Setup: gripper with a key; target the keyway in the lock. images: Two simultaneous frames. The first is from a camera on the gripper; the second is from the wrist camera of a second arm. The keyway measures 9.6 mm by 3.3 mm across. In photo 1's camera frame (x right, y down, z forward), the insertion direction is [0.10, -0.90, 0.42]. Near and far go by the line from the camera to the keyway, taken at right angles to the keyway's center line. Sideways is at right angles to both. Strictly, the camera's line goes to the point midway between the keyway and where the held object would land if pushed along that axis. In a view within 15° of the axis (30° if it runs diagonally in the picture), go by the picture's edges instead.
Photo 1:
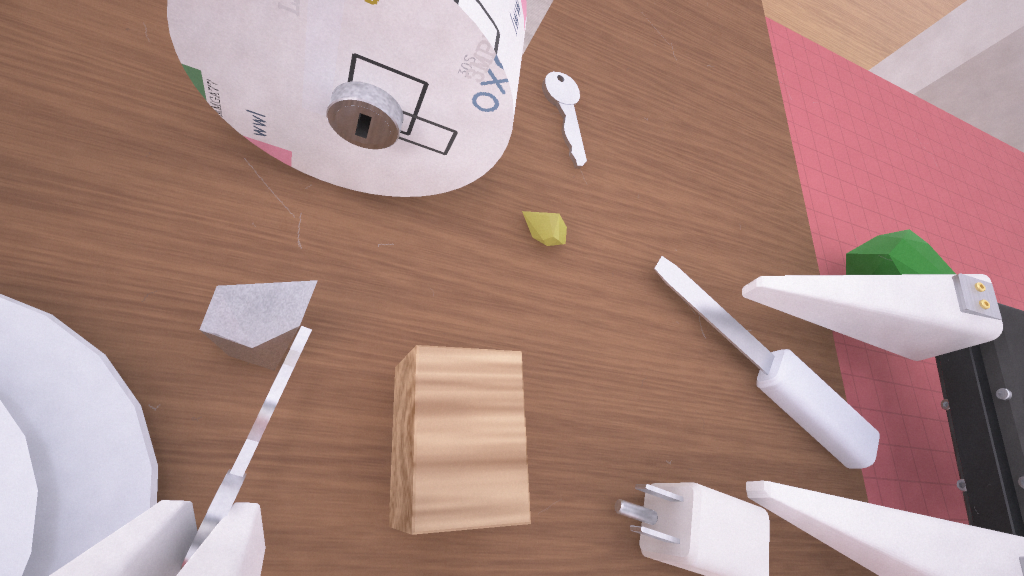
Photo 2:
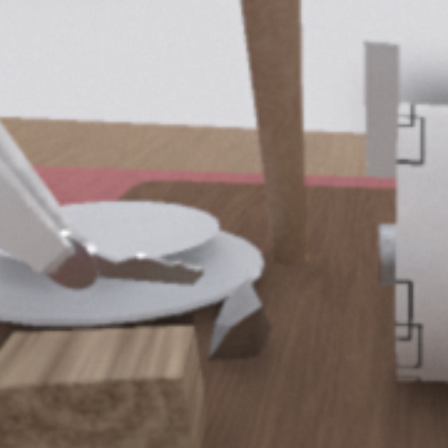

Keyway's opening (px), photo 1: (363, 126)
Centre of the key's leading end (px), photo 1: (306, 329)
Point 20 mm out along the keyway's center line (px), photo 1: (345, 185)
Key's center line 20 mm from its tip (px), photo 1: (267, 409)
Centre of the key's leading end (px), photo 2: (201, 272)
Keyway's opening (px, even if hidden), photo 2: (380, 254)
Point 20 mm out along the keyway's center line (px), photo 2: (318, 252)
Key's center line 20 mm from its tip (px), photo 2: (140, 266)
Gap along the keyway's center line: 57.4 mm
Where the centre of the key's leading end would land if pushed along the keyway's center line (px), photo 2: (380, 277)
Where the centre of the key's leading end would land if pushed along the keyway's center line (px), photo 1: (360, 143)
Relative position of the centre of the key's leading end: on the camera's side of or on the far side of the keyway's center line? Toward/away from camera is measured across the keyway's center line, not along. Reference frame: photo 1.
Far side
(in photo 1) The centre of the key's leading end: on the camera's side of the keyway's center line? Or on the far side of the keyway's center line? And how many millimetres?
8.0 mm to the far side
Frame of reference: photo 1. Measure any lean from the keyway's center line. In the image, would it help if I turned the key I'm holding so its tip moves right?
No
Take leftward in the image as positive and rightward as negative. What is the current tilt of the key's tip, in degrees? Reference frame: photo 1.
-8.6°
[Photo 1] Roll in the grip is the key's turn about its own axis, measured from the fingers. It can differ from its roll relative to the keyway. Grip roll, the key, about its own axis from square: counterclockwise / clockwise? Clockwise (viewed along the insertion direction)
Clockwise
